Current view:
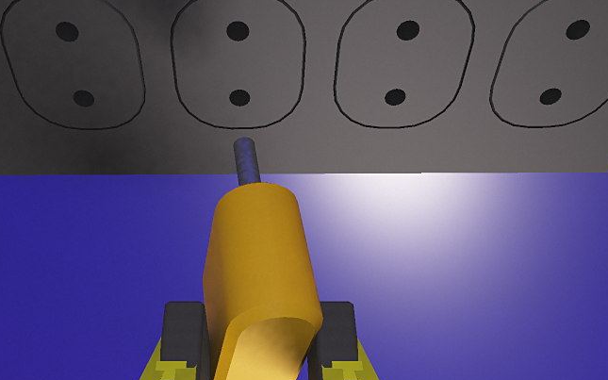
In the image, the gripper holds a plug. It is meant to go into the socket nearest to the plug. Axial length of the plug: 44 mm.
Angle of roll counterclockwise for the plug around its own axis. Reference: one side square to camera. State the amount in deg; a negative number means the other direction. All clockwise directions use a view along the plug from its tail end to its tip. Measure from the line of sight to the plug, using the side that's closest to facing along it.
-13
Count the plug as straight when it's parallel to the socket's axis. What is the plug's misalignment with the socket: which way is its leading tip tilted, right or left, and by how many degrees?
Left, 7 degrees
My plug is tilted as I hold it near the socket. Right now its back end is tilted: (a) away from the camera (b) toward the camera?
a
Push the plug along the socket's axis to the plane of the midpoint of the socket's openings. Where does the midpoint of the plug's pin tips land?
[239, 94]
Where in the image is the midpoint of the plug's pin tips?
[237, 174]
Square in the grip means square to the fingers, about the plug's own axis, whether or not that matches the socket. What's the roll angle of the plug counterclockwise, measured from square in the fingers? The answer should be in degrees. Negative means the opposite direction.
-10
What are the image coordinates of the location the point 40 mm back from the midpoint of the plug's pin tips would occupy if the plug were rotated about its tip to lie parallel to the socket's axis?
[232, 338]
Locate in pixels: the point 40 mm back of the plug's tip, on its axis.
[260, 344]
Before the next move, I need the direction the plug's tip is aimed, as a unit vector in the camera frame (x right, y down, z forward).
[-0.13, -0.74, 0.66]
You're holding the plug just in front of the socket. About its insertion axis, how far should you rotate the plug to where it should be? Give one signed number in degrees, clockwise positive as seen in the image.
-9°
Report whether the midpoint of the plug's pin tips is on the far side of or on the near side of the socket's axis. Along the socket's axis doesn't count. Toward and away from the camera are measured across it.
far side
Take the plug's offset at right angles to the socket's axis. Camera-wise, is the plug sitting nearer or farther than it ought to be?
farther
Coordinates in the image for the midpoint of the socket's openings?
[238, 66]
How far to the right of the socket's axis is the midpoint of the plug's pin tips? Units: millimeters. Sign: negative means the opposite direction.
0.3
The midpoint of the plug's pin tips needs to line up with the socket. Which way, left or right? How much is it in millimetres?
left, 0.3 mm
